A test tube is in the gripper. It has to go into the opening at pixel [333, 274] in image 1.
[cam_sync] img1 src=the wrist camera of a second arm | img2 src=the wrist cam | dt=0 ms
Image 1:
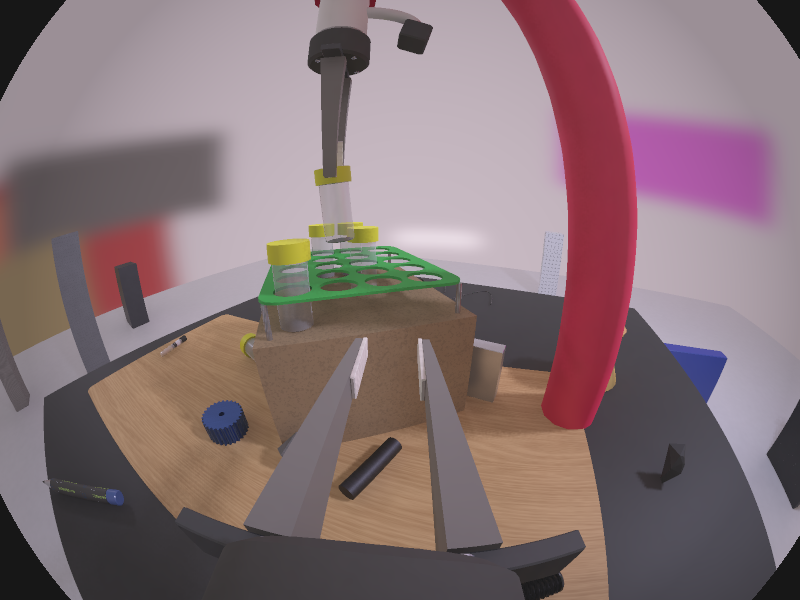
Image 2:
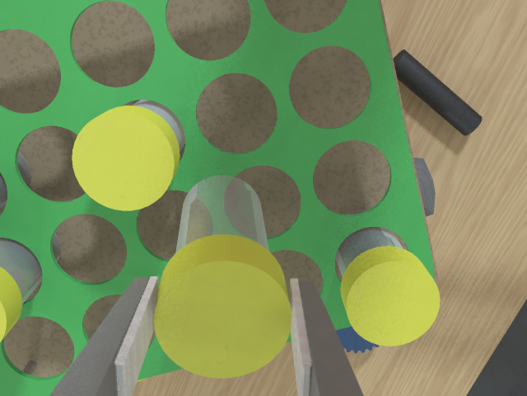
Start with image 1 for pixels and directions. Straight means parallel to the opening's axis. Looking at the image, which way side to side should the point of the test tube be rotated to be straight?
Left

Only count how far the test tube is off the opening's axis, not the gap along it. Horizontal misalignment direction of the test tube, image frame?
right

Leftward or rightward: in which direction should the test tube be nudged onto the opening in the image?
Leftward

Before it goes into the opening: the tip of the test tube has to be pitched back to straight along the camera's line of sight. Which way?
Toward the lens

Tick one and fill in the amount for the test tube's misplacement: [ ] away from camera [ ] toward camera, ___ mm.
Away from camera, 14 mm

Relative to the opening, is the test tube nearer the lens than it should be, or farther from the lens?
Farther
